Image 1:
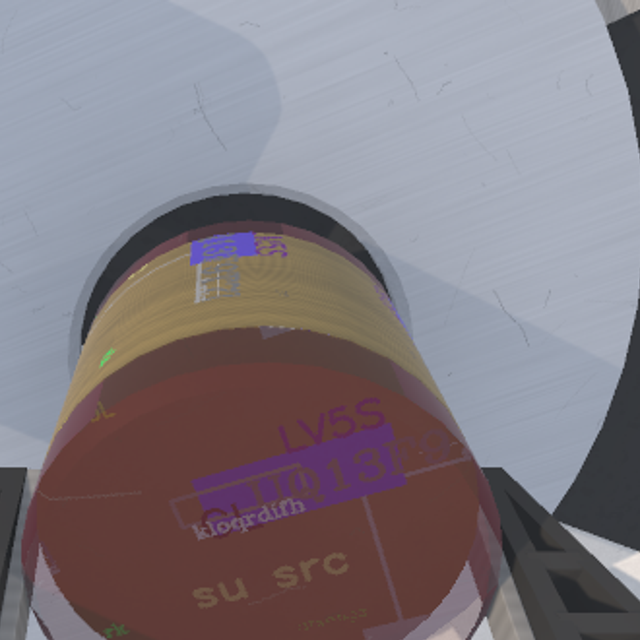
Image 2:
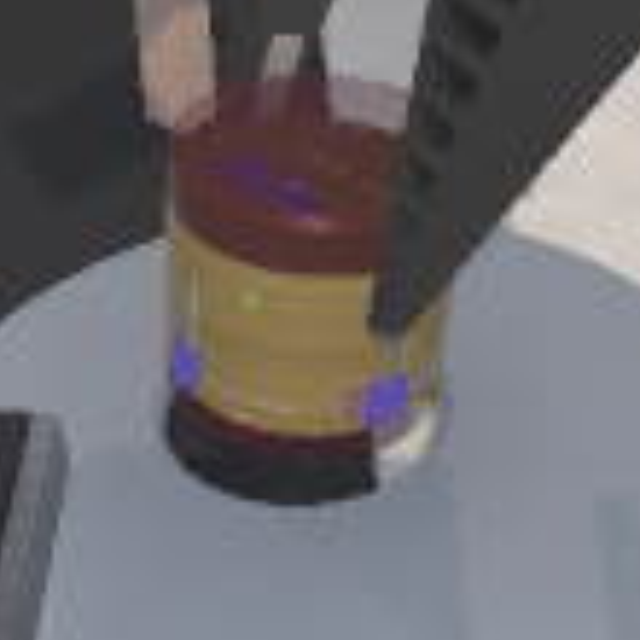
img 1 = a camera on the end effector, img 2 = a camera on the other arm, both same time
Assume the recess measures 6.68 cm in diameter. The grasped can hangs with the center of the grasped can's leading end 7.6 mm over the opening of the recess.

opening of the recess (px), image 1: [240, 364]
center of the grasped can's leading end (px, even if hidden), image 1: [242, 378]
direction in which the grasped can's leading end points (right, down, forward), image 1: [0.04, -0.53, 0.85]
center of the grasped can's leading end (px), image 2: [302, 374]
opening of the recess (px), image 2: [302, 399]
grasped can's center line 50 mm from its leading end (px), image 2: [316, 192]
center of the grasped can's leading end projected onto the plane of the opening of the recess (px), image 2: [303, 399]
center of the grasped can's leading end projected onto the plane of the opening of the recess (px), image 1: [240, 365]
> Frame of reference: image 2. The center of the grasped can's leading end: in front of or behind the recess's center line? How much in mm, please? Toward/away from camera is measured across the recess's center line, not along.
behind, 0.2 mm
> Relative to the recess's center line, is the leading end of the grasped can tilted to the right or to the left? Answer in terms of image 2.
left
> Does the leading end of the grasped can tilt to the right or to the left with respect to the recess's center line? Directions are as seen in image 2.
left
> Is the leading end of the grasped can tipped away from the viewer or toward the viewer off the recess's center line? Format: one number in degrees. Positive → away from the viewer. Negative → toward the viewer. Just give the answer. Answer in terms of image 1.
-5
